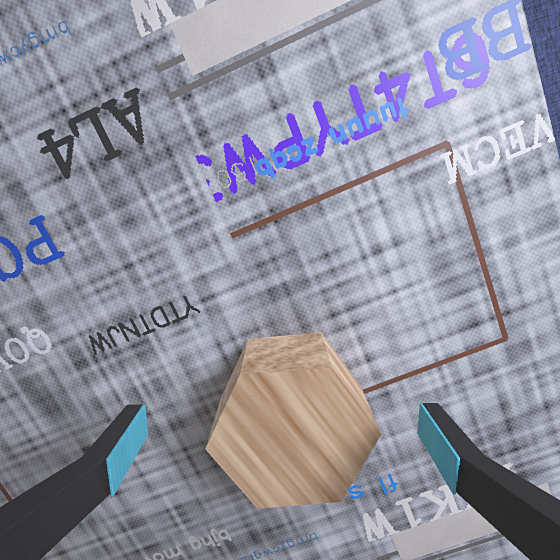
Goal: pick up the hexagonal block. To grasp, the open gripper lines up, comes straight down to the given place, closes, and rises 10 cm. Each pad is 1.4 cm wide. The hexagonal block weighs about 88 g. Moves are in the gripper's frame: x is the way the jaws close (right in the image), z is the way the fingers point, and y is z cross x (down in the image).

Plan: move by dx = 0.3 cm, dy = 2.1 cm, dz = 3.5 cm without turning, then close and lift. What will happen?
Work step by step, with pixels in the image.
Open fingertips: (181, 414) and (394, 412)
Their height above the table: 1.1 cm
Way in: clear.
The fingers overlap it by 2.9 cm from their tips.
Width at the pads: 7.3 cm
Once gripped, the pads press on it about 10° from head-on.
Weight: about 88 g
Center of mass: (291, 414), 0.6 cm horizontally from the middle of where it's gripped
The pads can hold that.
Answer: It's held firmly, and lifts cleanly.

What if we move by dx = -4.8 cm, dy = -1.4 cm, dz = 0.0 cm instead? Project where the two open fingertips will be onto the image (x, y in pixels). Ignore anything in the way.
(21, 389) and (297, 387)

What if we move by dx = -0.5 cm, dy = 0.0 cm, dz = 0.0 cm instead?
(135, 419) and (406, 418)
